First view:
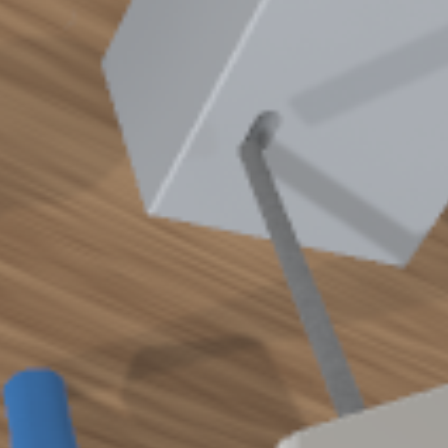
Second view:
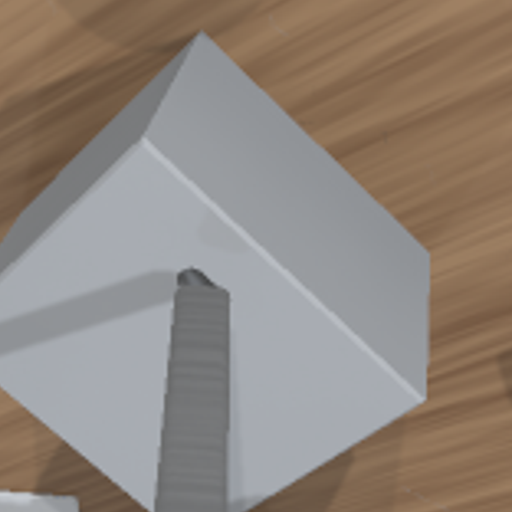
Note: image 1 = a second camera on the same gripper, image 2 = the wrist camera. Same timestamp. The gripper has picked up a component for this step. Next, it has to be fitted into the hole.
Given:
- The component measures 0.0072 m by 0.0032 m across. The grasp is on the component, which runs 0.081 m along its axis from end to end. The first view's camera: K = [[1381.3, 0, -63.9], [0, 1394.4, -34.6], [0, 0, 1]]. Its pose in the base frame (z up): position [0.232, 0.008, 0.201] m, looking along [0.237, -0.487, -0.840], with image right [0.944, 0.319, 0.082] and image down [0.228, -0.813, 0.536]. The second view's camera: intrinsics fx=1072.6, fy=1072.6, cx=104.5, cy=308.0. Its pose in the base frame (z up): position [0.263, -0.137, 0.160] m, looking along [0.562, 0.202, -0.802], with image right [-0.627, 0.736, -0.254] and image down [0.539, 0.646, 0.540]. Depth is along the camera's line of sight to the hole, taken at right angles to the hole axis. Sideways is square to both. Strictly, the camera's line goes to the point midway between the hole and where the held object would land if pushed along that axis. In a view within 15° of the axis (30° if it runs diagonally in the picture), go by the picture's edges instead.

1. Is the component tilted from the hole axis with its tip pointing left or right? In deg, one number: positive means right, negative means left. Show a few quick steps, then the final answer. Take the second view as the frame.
Tip at [202, 296]
30 mm back along its center line: [194, 449]
If it were straight, that would be at [150, 448]
The difference has a component of 41.5 px right
At about 9.57 px/mm, that's 41.5 / 9.57 = 4.3 mm
Its rear end leans asin(4.3 / 30) = 8° that way, so its tip points left
Answer: -8
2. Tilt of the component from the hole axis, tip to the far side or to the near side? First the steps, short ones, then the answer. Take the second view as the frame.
Tip at [202, 296]
30 mm back along its center line: [194, 449]
If it were straight, that would be at [150, 448]
The difference has a component of 10.8 px to the near side
At about 7.08 px/mm, that's 10.8 / 7.08 = 1.5 mm
Its rear end leans asin(1.5 / 30) = 3° that way, so its tip points to the far side
Answer: far side
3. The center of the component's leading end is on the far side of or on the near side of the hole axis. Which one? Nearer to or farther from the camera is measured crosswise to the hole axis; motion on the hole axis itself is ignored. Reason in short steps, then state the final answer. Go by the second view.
The second view: tip at [202, 296], hole at [202, 291]
The first view: tip at [252, 159], hole at [262, 131]
Let g be the gap along the axis, d the offset away from the second view's camera, and s the offset to the right in the second view
s ≈ 0.2 mm
In the second view it looks 0.7 mm out along the axis: 0.56 g + 0.83 d = 0.7
In the first view it looks -3.0 mm across the axis (right is positive): 0.96 d + 0.28 s = -3.0
Solving: g = 6.0 mm, d = -3.2 mm
Answer: near side
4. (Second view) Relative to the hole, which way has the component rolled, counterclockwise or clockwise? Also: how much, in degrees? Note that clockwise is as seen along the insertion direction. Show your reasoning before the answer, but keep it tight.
Across its tip, its midline runs from [174, 295] to [230, 298]
Matched to the hole, that would run from [182, 280] to [222, 313]
So it's rolled about 41° counterclockwise
Answer: counterclockwise, 41 degrees
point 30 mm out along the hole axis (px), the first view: [324, 274]
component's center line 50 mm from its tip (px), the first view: [345, 395]
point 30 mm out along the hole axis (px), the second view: [154, 433]
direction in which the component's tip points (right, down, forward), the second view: [0.10, -0.54, 0.83]
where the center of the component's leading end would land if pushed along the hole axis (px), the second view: [210, 273]
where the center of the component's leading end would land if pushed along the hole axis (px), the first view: [242, 134]
